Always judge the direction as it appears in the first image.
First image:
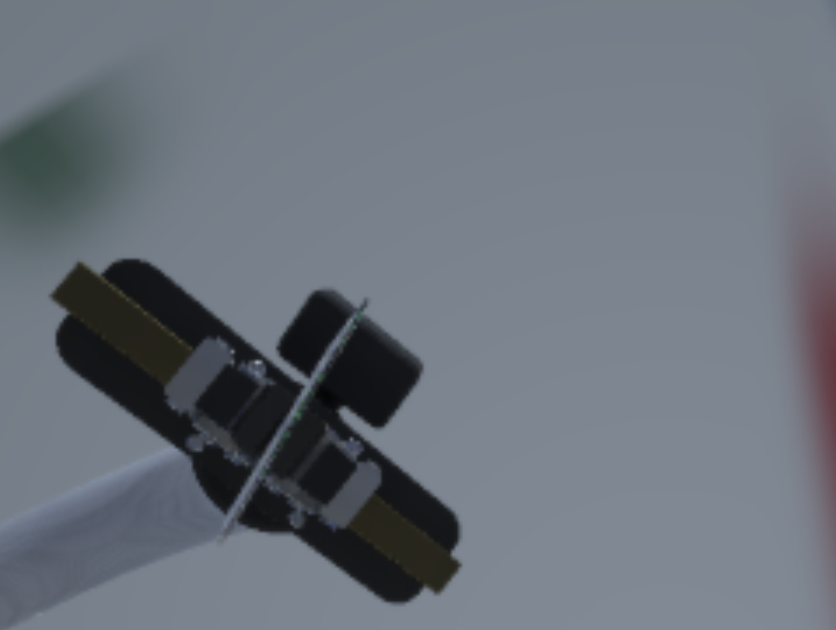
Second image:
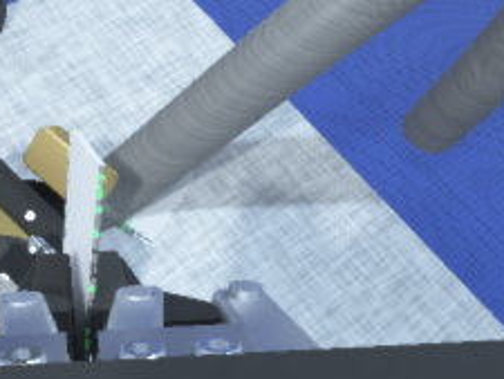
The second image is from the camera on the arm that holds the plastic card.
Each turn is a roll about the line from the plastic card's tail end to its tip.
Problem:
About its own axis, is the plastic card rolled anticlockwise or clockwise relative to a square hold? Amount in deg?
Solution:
Anticlockwise, 6.7°
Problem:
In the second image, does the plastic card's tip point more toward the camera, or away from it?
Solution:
Away
